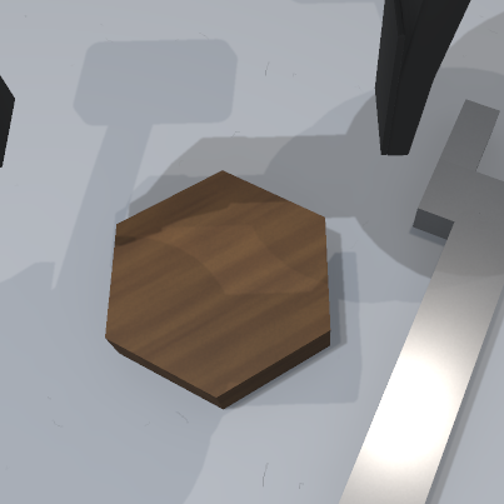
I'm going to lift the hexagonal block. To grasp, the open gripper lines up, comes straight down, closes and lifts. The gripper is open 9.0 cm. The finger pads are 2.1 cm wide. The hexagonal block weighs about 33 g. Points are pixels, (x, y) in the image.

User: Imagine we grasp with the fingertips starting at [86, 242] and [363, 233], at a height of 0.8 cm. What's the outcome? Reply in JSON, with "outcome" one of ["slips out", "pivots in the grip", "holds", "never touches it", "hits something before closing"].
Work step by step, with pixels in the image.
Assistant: Way in: clear.
The fingers overlap it by 0.7 cm from their tips.
Width at the pads: 6.5 cm
Once gripped, the pads press on it head-on.
Weight: about 33 g
Center of mass: [222, 284], 1.7 cm horizontally from the middle of where it's gripped
The pads can hold that.
Answer: {"outcome": "holds"}
